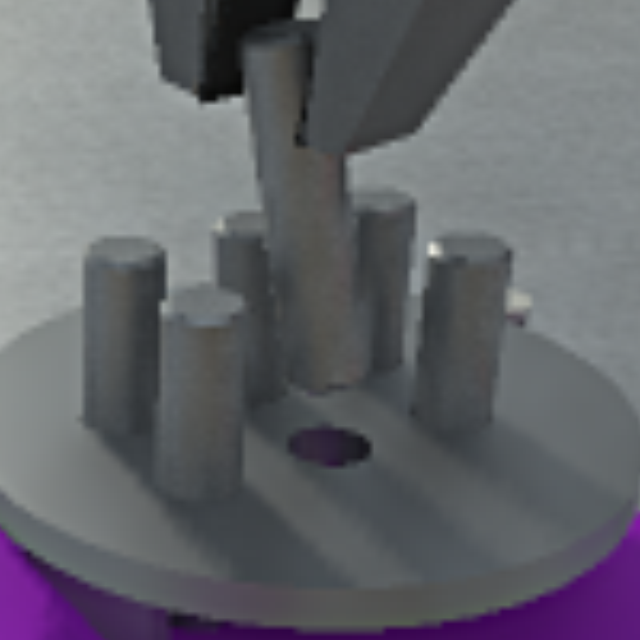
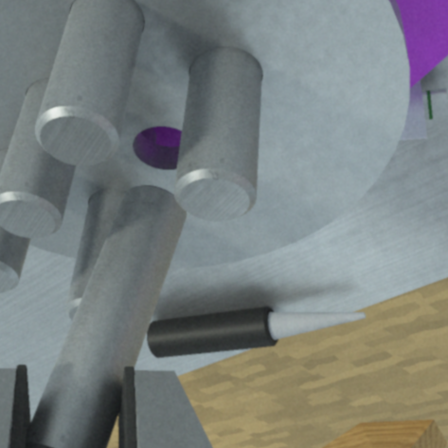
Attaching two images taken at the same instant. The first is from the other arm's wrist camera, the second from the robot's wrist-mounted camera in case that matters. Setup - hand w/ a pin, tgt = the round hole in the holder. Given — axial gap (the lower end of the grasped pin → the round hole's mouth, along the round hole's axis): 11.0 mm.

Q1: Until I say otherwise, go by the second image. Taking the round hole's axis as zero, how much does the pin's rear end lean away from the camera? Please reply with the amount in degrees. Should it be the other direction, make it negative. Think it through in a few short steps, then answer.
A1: If it were straight, the pin would be seen about 52° from end-on
It's seen about 57° from end-on
Its rear end leans 57 - 52 = 5° further from the camera, so its tip points nearer to the camera
Final answer: 5
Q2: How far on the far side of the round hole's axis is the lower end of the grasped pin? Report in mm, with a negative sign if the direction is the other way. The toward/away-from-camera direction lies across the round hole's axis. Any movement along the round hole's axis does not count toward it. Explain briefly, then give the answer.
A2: The second image: tip at (156, 202), round hole at (164, 148)
The first image: tip at (328, 377), round hole at (329, 446)
Let g be the gap along the axis, d the offset away from the second image's camera, and s the offset to the right in the second image
s ≈ 0.0 mm
In the second image it looks 9.3 mm out along the axis: 0.75 g + 0.67 d = 9.3
In the first image it looks 9.1 mm out along the axis: 0.89 g - 0.4 d - 0.24 s = 9.1
Solving: g = 11.0 mm, d = 1.6 mm
Final answer: 1.6
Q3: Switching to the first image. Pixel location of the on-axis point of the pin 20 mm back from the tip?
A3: (310, 235)
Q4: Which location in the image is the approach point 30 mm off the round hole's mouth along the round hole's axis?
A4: (346, 239)
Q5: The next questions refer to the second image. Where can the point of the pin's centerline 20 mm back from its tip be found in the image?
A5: (118, 302)
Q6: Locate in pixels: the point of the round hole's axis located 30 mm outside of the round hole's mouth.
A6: (142, 292)
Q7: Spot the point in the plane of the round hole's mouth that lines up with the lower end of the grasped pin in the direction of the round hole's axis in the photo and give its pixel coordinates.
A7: (163, 154)
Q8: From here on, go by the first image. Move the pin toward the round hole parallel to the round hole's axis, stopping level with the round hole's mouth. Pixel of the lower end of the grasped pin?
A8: (322, 450)
